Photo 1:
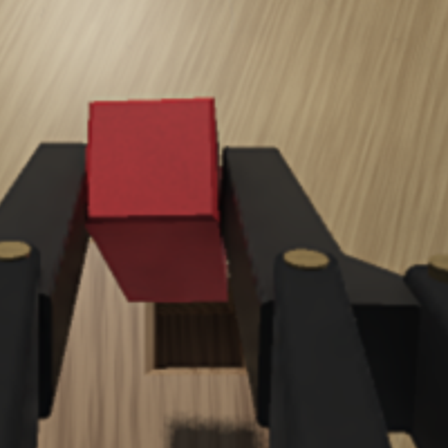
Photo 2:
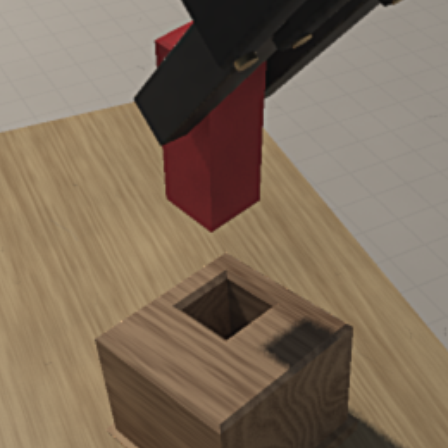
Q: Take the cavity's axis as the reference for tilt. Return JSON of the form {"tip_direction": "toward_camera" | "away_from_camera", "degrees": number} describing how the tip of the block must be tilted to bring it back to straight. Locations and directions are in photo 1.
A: {"tip_direction": "toward_camera", "degrees": 8}

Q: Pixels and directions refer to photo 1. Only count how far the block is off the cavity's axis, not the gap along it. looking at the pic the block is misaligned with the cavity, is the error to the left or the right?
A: to the left

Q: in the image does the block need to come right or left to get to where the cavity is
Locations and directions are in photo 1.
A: right

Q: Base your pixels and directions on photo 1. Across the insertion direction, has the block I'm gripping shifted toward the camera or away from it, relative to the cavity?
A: It has shifted toward the camera.

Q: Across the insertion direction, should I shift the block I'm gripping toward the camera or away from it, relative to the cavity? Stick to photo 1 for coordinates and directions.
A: I should shift it away from the camera.

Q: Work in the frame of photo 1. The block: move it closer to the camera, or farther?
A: Farther

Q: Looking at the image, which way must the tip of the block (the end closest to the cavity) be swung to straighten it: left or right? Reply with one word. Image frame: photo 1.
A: left
